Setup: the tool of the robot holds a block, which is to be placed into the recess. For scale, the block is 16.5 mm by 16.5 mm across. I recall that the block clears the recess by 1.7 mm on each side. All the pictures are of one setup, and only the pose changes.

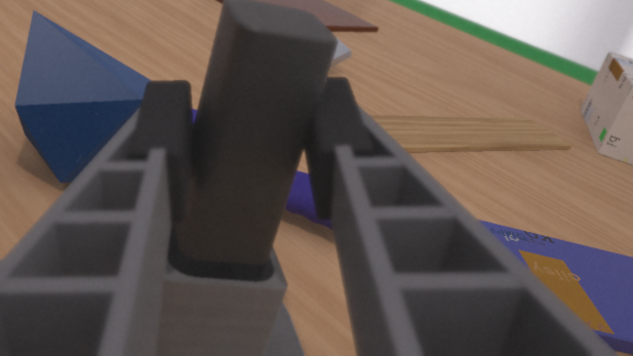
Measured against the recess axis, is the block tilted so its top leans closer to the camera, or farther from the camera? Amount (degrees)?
0°
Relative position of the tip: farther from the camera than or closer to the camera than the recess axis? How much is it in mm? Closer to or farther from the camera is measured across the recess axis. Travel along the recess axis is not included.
0 mm
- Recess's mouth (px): (216, 243)
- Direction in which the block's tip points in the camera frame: [-0.23, 0.90, 0.38]

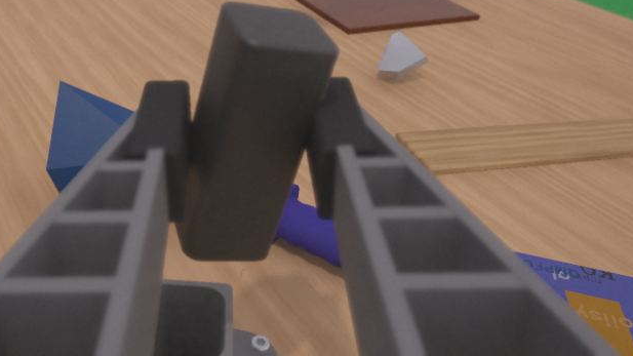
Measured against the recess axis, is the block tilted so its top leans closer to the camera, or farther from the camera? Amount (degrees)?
0°
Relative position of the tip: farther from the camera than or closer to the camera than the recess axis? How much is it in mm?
0 mm
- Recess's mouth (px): (176, 319)
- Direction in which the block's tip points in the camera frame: [-0.23, 0.86, 0.46]

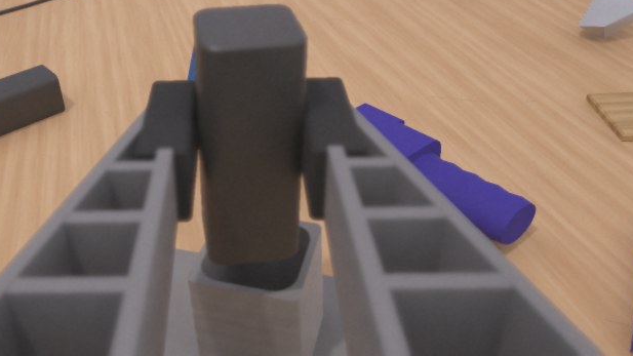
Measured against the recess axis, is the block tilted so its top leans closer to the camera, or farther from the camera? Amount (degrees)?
Closer, 1°
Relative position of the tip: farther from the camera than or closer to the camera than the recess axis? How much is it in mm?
Closer, 6 mm
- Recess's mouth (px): (256, 251)
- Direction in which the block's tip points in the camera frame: [0.02, 0.87, 0.49]

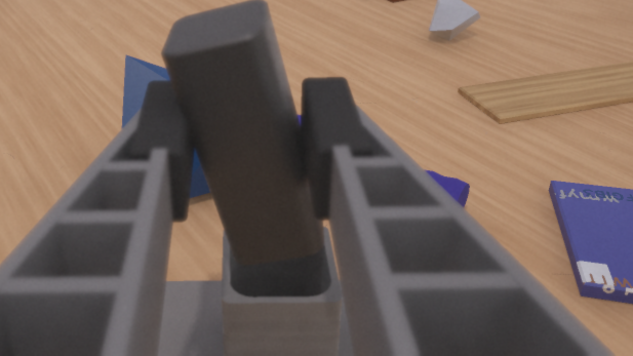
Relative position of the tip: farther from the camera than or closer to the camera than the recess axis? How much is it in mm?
Closer, 6 mm
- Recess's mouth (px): (278, 261)
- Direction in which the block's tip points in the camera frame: [0.28, 0.86, 0.43]

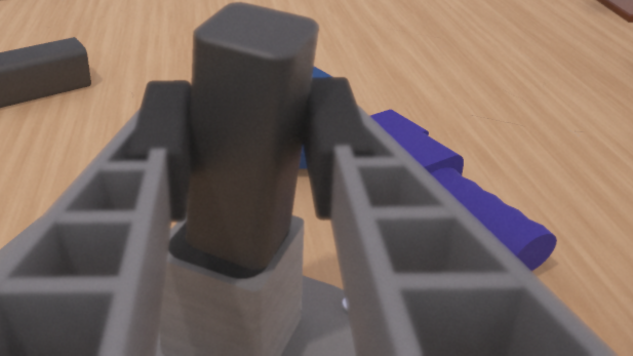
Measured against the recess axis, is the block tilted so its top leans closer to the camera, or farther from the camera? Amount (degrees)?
Closer, 4°
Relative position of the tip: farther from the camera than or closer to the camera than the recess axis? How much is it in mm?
Closer, 1 mm
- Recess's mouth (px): (229, 236)
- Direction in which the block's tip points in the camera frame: [-0.05, 0.86, 0.51]

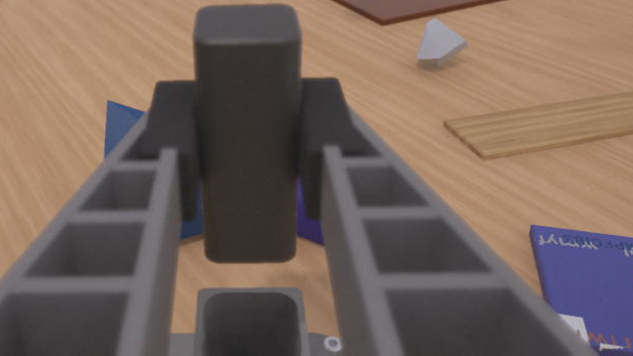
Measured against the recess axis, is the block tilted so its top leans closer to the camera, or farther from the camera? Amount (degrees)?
0°
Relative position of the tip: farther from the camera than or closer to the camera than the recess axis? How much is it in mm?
0 mm
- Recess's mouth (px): (250, 327)
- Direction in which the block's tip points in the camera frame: [0.03, 0.89, 0.46]
